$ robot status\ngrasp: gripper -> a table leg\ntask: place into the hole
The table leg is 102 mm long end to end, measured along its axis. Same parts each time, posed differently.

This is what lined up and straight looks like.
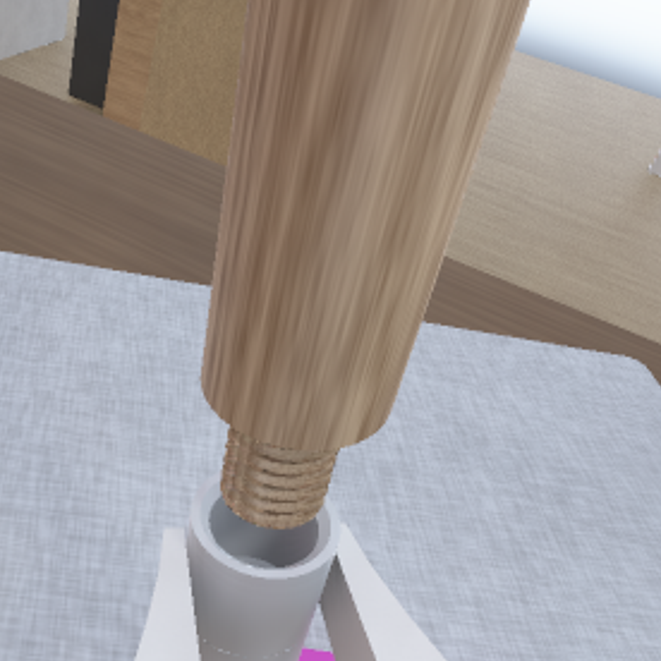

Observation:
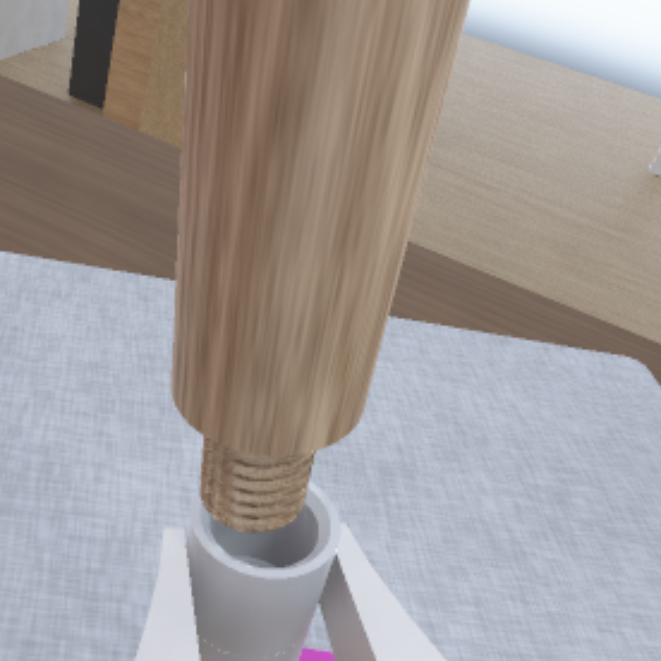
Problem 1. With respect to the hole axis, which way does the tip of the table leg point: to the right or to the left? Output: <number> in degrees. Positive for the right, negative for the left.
2.0

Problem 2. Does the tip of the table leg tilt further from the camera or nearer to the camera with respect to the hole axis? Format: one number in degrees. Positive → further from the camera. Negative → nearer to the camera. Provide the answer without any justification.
1.0

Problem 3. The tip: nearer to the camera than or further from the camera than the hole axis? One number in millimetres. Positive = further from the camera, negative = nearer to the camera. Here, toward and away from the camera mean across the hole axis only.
-1.6

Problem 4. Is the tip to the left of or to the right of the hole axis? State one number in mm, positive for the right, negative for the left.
-2.8
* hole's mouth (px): (265, 517)
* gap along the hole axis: 6.1 mm

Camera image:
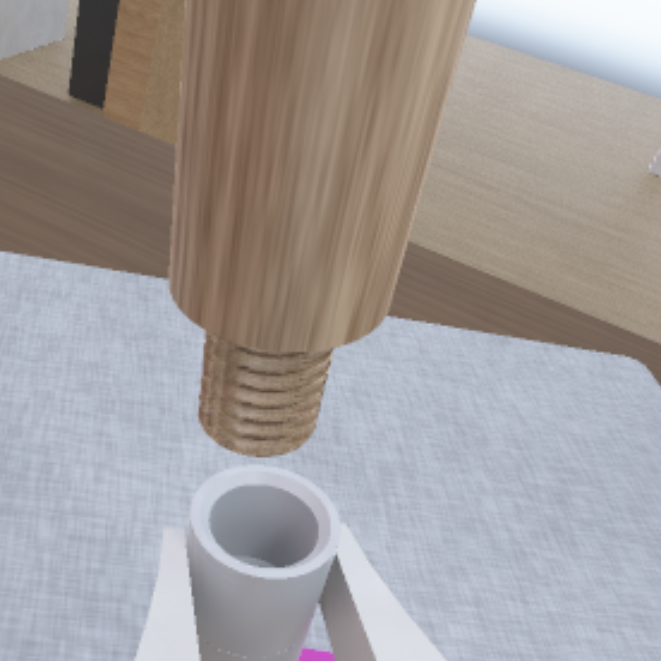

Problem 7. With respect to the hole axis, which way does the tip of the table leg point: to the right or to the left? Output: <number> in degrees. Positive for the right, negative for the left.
0.9

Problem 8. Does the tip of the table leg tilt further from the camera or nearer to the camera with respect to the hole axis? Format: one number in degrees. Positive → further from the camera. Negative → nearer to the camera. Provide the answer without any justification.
1.0

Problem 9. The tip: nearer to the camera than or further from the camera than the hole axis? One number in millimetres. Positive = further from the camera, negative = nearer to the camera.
-3.4

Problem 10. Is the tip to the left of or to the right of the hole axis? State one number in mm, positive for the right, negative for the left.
-4.2
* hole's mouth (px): (265, 517)
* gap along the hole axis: 22.7 mm

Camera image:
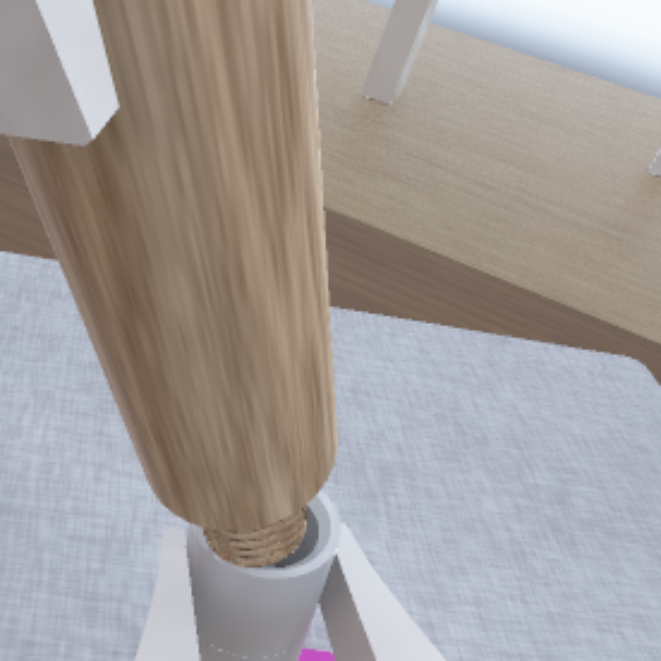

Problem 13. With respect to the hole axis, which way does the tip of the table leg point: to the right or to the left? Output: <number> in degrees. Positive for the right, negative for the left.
11.8

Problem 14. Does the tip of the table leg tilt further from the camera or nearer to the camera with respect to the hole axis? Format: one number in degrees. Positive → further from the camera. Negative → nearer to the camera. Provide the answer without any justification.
14.7

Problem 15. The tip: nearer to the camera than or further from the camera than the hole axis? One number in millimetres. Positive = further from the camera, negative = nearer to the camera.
-3.6

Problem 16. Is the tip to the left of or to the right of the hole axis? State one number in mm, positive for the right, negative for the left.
-1.3
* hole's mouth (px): (265, 517)
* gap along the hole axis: 2.5 mm

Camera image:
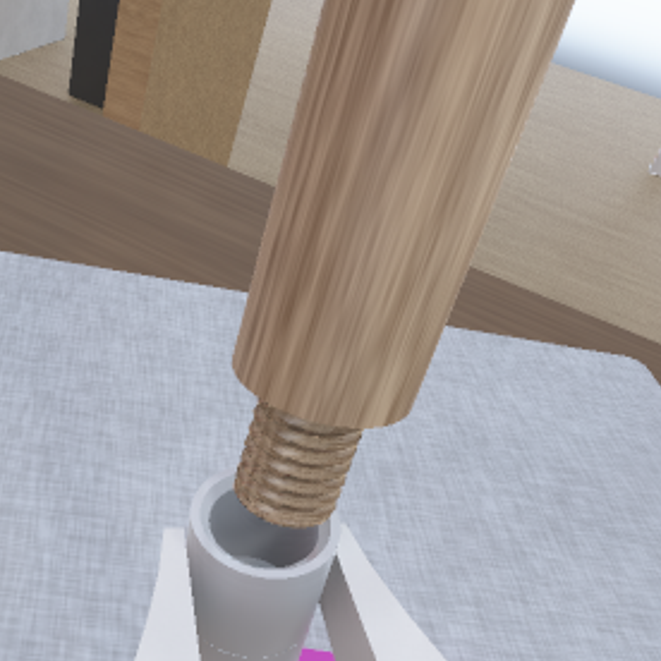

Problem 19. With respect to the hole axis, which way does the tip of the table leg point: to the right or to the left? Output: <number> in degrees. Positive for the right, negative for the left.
-3.6

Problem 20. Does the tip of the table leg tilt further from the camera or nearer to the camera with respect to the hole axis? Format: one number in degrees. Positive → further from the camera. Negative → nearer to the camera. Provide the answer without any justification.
-11.8

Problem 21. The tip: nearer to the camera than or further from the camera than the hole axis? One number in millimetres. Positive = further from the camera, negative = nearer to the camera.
1.1

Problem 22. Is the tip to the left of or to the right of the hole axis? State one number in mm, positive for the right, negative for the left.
1.9
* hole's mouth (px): (265, 517)
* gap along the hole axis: 4.2 mm

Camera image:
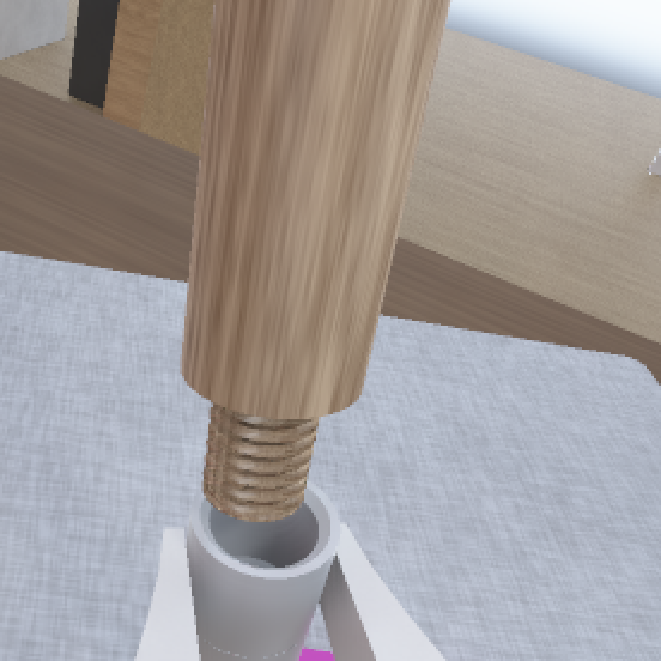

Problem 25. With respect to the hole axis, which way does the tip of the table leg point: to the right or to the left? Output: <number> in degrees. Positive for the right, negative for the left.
2.1

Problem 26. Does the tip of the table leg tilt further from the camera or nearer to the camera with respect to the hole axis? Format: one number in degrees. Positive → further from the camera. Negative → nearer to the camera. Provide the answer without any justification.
-10.5

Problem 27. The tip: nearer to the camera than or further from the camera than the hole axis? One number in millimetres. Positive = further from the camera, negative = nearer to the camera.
0.9

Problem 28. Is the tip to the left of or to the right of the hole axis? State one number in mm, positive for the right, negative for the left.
-2.8
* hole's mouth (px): (265, 517)
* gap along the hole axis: 4.0 mm

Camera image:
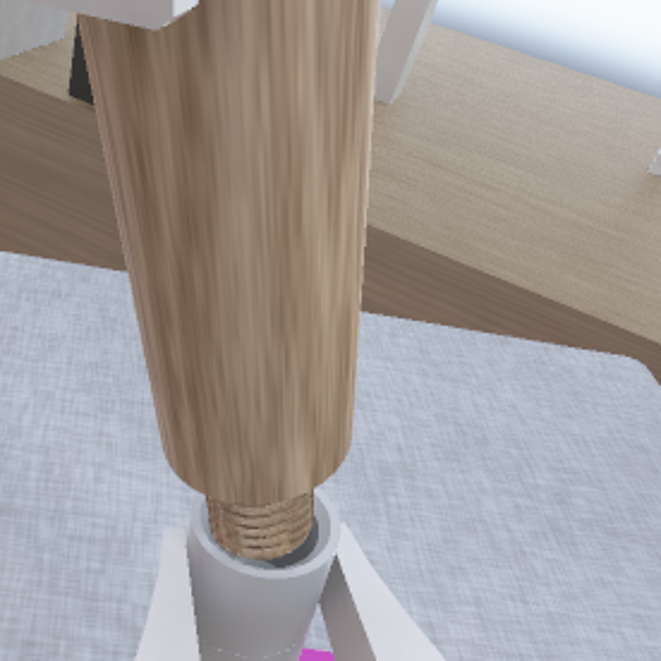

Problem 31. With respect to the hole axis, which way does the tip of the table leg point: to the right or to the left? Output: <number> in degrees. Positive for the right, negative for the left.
9.3

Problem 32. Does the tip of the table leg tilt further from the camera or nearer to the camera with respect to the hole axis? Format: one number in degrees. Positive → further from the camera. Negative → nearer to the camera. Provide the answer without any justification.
8.0

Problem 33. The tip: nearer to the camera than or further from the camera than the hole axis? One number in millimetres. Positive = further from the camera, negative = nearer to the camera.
-1.9

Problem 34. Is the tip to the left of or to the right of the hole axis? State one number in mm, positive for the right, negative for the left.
-0.6
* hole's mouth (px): (265, 517)
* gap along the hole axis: 1.7 mm

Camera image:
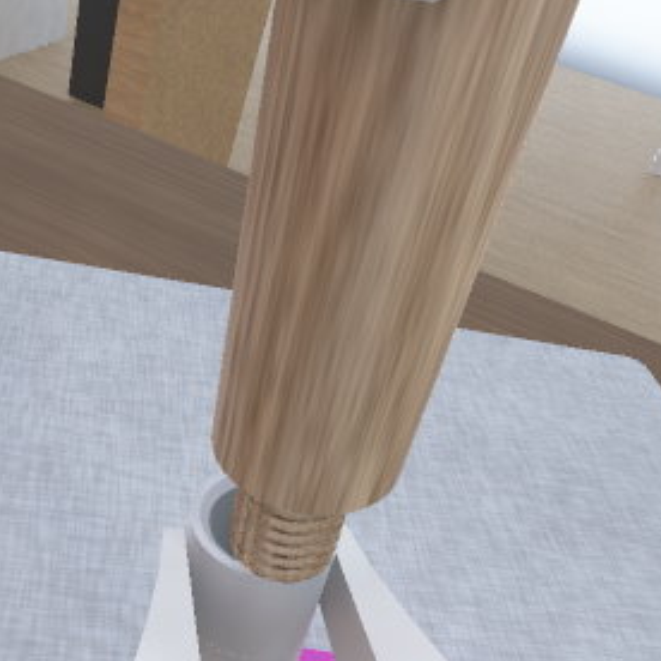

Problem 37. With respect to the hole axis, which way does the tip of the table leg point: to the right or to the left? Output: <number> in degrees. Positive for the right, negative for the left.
0.0

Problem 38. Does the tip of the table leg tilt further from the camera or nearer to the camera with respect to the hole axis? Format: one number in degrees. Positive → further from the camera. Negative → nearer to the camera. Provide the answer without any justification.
0.0

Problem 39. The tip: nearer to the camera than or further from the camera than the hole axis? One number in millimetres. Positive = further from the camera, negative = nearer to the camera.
-4.4

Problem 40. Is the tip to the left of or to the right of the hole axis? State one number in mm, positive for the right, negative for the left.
3.1
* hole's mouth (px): (265, 517)
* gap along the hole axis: 0.2 mm
